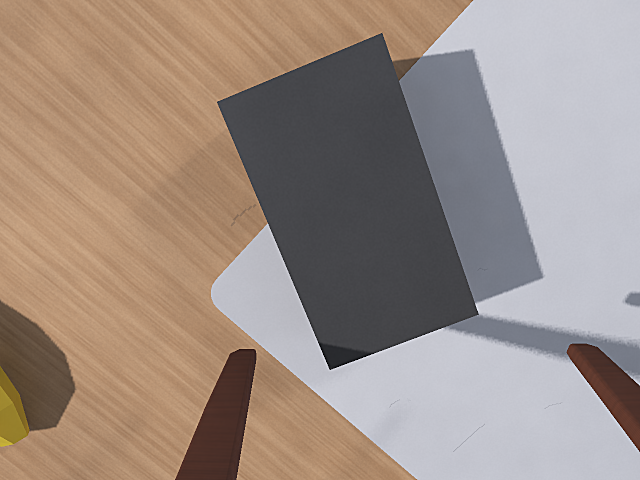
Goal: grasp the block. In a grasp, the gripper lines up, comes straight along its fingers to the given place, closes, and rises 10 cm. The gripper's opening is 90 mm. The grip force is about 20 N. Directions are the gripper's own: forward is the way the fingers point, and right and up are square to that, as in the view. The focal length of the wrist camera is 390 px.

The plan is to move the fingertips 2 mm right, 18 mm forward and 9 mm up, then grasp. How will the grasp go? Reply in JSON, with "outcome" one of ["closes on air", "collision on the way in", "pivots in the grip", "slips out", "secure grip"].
{"outcome": "secure grip"}

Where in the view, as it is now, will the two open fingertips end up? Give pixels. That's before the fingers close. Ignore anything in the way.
[268, 291] and [550, 286]

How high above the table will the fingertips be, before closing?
21 mm
